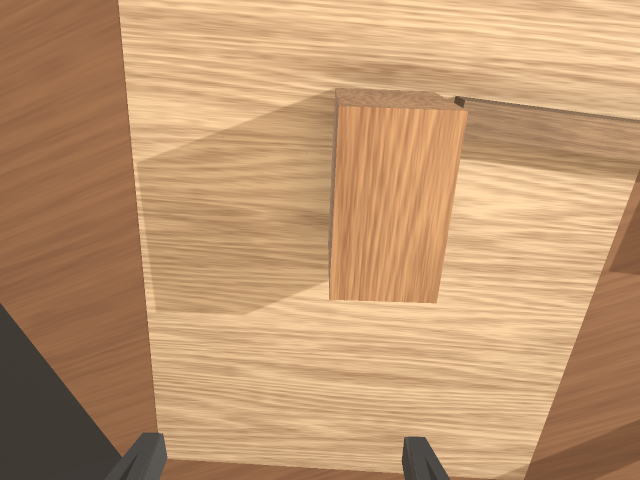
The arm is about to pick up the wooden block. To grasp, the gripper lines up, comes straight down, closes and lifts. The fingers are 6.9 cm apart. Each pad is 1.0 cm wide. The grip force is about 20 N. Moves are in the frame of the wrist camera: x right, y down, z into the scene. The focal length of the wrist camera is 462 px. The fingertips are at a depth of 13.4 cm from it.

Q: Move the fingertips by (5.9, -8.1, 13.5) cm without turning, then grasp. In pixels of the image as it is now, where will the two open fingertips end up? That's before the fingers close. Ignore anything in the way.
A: (344, 204) and (463, 205)

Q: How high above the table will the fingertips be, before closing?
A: 5.0 cm

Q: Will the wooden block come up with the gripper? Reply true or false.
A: false
